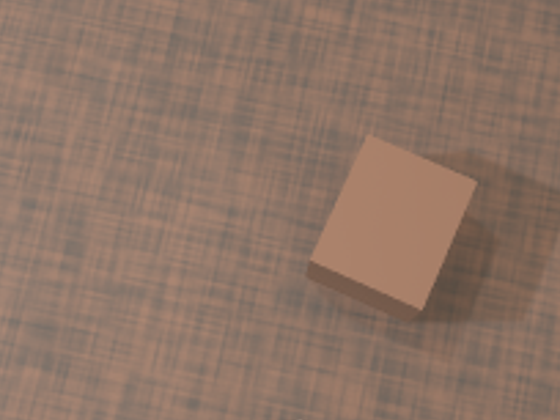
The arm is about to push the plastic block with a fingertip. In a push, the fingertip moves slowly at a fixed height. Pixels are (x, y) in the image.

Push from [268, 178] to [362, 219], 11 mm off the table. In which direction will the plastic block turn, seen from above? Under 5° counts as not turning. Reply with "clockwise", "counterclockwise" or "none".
none
